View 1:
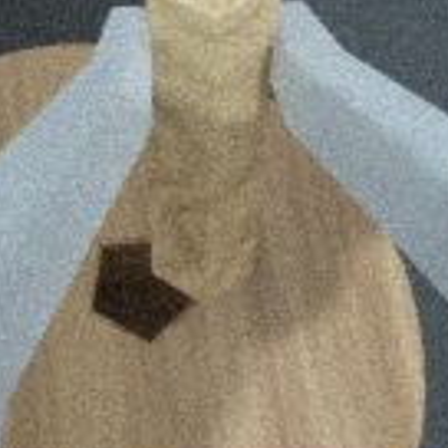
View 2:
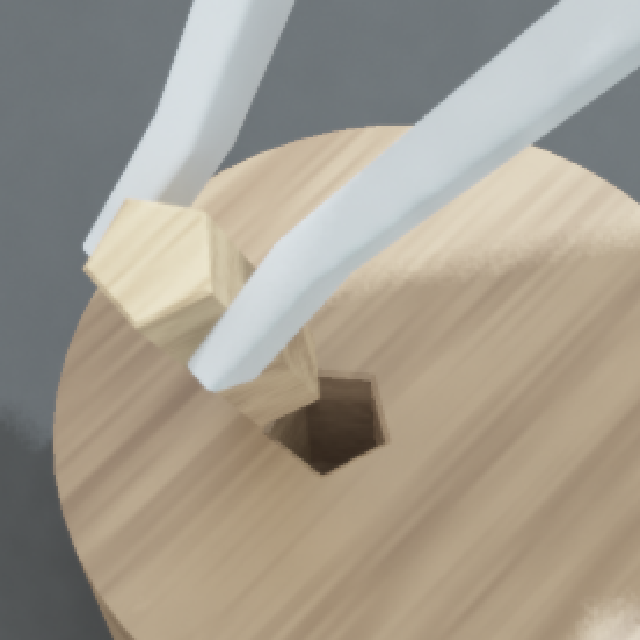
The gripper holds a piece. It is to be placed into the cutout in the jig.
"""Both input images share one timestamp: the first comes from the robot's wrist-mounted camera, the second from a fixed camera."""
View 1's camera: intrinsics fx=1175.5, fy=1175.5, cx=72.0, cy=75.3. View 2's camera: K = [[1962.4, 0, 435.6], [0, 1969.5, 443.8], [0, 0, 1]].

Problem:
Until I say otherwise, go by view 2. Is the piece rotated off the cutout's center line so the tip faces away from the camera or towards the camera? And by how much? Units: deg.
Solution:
away, 16°
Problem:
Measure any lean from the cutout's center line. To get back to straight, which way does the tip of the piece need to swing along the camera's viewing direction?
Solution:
Toward the camera
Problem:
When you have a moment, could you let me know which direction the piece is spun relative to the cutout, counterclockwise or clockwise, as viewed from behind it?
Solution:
Clockwise
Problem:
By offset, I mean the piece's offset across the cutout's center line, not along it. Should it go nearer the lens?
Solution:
Yes
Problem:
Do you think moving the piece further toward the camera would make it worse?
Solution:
No
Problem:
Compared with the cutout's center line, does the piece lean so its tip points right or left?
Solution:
right
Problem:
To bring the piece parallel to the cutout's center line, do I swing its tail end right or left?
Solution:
right
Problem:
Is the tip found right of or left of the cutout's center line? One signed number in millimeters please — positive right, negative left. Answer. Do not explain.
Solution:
-8.5
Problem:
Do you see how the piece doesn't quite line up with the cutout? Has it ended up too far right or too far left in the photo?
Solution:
It's ended up too far left.
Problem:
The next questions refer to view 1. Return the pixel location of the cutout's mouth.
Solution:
(142, 285)
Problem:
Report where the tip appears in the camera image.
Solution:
(200, 259)
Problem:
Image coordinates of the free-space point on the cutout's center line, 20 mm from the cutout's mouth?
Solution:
(157, 260)
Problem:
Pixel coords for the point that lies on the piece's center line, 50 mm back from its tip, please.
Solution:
(207, 93)
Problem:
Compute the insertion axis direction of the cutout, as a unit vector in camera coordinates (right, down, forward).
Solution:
[-0.08, 0.39, 0.92]
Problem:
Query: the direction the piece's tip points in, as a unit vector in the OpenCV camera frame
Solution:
[0.06, 0.64, 0.76]
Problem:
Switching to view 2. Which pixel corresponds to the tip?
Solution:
(273, 373)
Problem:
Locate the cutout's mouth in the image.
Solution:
(328, 418)
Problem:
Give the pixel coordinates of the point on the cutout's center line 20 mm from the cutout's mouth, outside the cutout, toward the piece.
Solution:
(322, 363)
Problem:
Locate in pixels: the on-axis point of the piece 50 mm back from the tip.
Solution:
(202, 307)
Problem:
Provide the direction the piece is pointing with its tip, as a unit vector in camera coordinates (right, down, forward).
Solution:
[0.13, 0.16, 0.98]
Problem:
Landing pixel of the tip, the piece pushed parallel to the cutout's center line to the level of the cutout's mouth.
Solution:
(276, 392)
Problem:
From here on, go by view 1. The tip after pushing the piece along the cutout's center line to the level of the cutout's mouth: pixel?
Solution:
(194, 268)
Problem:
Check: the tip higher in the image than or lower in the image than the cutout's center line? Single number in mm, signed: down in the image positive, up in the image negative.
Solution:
-3.5
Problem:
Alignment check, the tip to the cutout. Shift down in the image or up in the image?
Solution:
down
